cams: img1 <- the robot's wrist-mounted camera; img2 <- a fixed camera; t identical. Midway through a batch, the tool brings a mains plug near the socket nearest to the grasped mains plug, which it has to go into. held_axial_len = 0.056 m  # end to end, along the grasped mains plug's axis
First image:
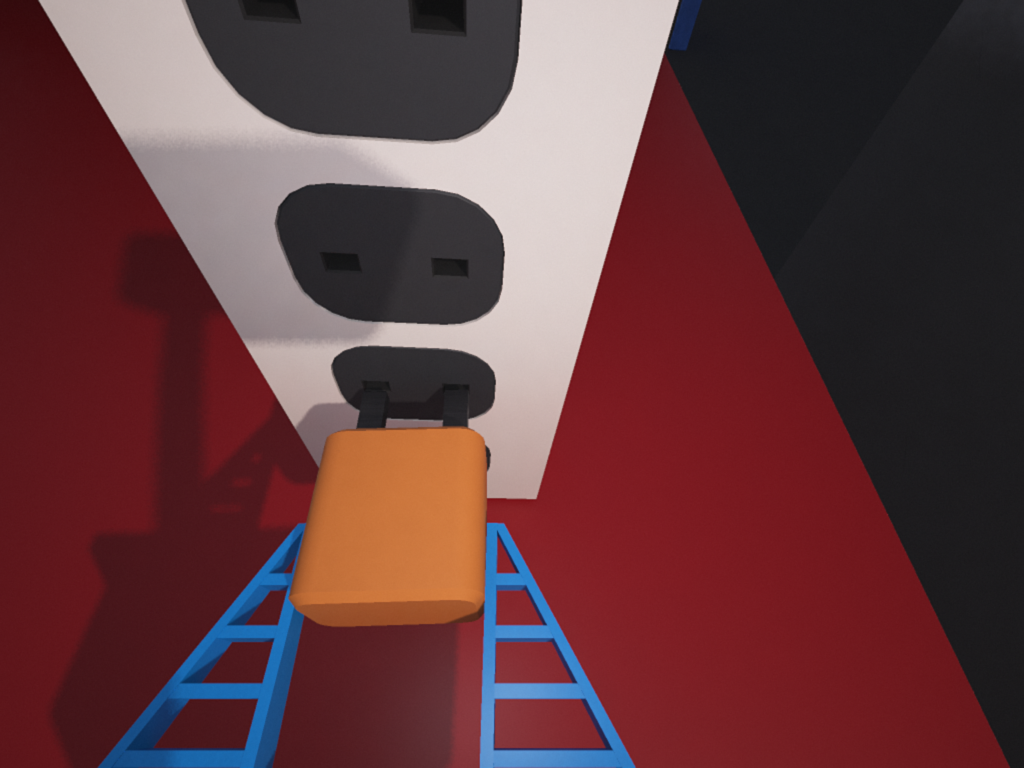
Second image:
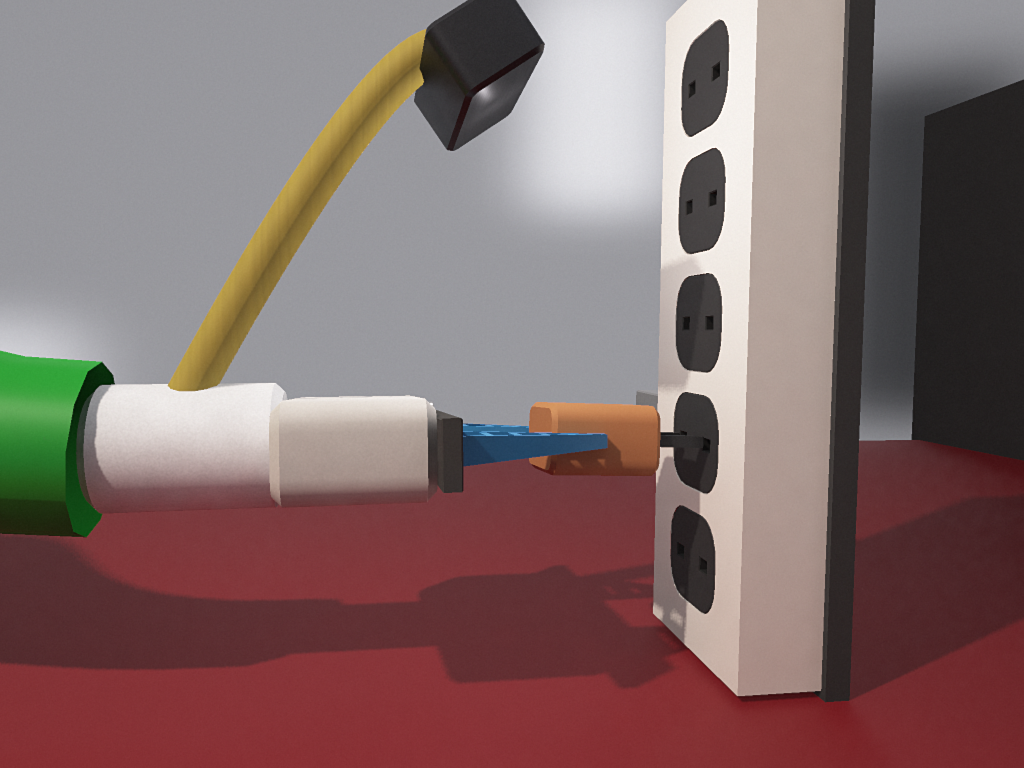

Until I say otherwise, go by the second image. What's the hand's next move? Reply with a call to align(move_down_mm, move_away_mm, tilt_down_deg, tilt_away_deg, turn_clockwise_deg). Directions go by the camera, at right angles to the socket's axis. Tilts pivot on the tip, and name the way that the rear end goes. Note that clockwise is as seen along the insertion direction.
align(0.7, 0.6, 2, 2, 4)
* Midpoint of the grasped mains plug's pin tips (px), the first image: (417, 393)
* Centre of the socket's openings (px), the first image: (416, 388)
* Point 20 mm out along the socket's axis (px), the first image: (407, 452)
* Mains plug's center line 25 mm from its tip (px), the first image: (407, 476)
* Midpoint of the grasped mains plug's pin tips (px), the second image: (688, 439)
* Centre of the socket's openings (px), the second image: (694, 441)
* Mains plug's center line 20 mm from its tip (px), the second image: (636, 438)
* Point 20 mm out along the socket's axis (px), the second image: (641, 442)
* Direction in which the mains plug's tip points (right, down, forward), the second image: [0.98, 0.03, 0.20]
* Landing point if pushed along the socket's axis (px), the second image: (694, 439)
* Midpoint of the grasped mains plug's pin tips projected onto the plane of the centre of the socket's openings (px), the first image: (418, 386)
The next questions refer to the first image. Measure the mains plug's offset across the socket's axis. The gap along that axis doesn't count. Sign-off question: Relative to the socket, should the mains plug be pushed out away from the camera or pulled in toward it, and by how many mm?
Out away from the camera, 1 mm
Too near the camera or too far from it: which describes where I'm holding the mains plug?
Too near the camera.
